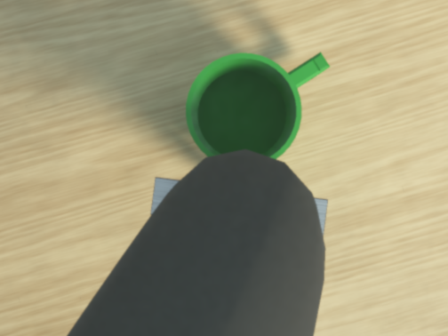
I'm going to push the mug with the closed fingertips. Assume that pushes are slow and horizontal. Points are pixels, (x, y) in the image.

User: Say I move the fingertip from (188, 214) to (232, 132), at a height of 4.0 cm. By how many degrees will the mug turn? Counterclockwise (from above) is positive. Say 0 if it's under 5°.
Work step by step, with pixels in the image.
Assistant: In the image, it goes mostly up.
The center of mass is at (249, 108).
The push's line passes through the center of mass.
Pushing up, through the center of mass, slides it with almost no turn.
Answer: 0
